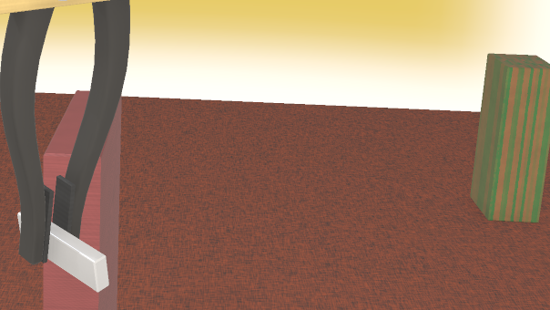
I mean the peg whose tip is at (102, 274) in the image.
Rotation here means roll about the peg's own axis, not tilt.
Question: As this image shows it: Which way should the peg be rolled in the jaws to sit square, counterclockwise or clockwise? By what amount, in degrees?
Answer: Clockwise, 12 degrees
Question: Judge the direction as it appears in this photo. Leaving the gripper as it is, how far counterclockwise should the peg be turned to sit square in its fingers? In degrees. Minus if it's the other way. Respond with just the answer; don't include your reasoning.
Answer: -12
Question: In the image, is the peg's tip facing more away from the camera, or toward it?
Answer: Toward
